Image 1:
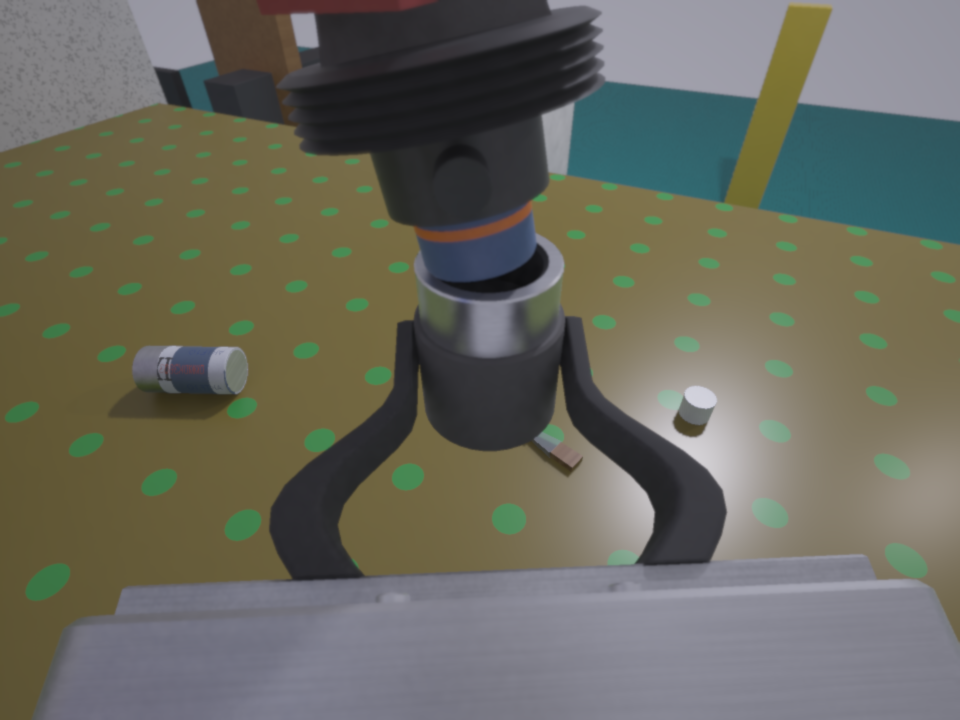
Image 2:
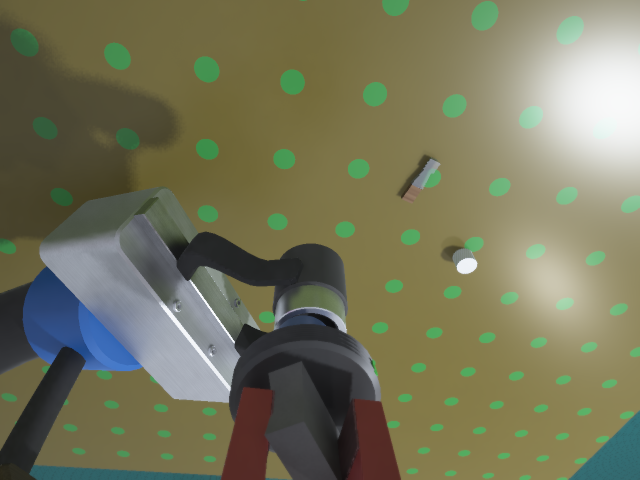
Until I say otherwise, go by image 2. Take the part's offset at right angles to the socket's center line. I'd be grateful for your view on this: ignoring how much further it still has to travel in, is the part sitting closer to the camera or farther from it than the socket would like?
closer
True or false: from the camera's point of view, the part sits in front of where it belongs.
True
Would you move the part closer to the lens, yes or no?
No
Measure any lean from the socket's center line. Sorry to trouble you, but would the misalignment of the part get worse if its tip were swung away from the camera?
Yes
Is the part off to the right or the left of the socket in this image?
The left
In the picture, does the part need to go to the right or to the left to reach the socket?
It needs to go to the right.
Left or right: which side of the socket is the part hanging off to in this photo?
left
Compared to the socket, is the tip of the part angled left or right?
Left.
